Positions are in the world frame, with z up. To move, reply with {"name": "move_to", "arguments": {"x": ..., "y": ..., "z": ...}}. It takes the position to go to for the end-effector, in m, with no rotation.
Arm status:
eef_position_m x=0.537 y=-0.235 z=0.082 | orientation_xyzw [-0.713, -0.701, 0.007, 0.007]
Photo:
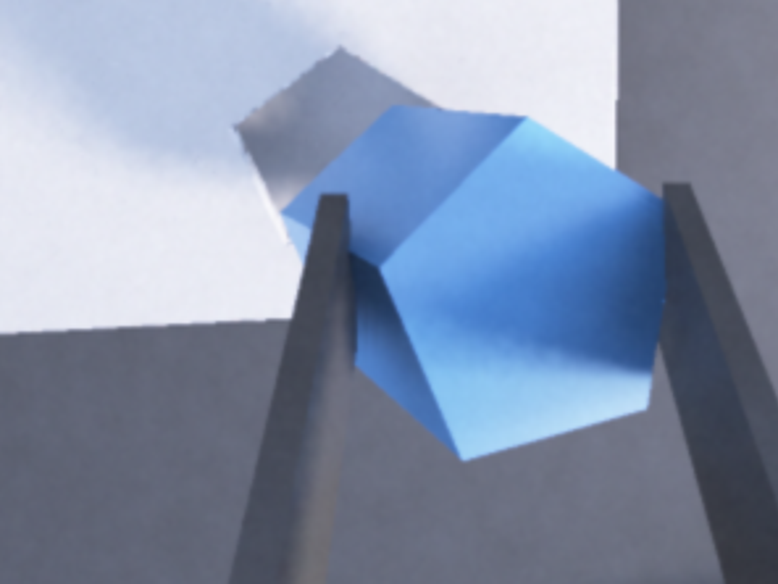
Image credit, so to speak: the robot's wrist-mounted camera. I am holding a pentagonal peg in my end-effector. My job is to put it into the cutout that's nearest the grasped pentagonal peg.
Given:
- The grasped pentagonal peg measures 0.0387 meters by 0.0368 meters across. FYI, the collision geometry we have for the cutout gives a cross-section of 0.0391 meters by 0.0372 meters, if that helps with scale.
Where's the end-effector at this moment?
x=0.537 y=-0.235 z=0.082
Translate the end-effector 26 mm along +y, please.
{"name": "move_to", "arguments": {"x": 0.537, "y": -0.209, "z": 0.082}}
